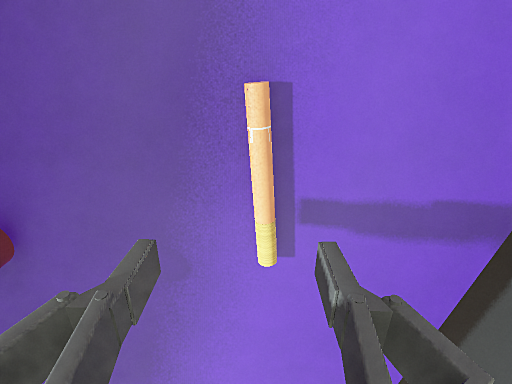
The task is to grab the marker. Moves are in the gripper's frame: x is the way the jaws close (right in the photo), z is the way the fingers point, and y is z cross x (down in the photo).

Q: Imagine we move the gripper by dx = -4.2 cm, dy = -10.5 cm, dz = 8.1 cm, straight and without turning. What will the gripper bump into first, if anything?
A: The marker
